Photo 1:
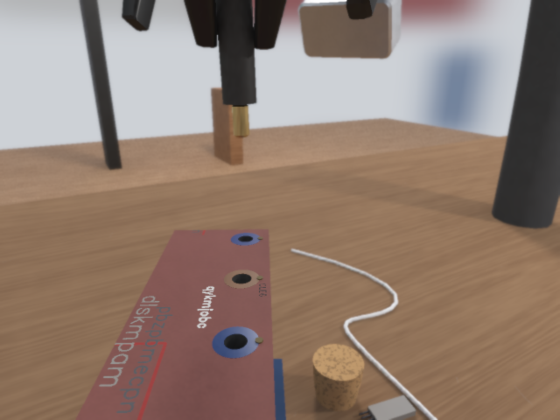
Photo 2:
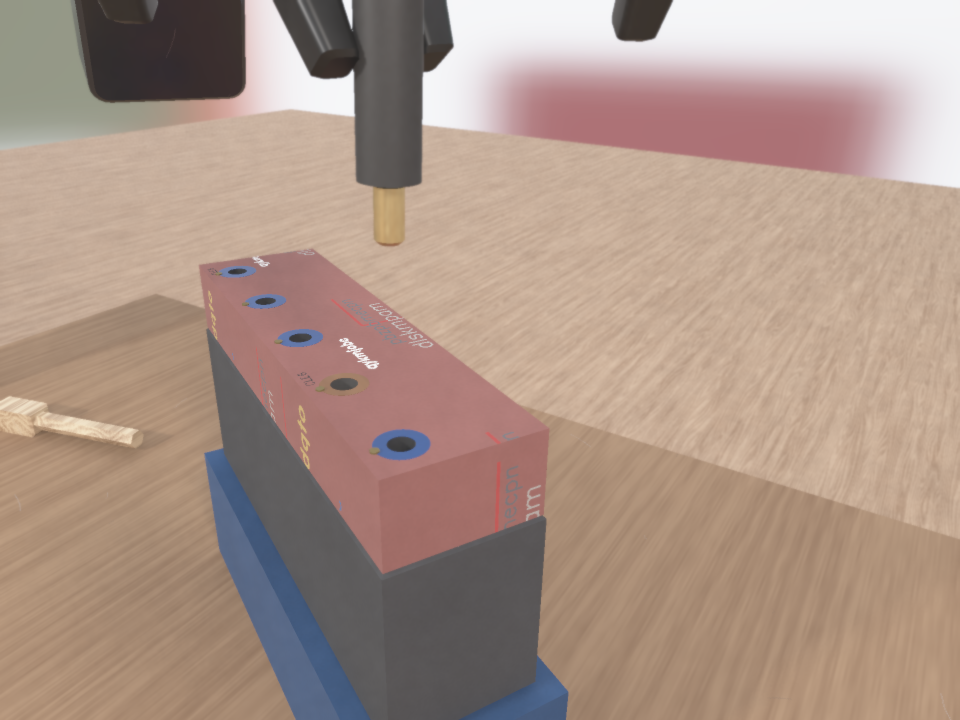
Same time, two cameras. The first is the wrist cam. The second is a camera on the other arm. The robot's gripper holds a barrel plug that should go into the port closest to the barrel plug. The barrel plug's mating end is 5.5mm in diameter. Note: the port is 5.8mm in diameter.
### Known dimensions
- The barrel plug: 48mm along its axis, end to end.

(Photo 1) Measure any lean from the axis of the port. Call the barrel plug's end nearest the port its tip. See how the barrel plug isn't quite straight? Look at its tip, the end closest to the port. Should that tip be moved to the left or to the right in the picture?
Left
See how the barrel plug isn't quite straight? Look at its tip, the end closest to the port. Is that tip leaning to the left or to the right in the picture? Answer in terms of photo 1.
Right
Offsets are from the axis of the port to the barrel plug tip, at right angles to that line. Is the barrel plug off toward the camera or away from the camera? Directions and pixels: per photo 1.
toward the camera
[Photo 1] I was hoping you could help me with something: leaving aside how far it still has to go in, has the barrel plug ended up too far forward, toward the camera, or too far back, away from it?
forward
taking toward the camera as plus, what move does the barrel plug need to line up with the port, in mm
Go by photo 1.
-2.8 mm
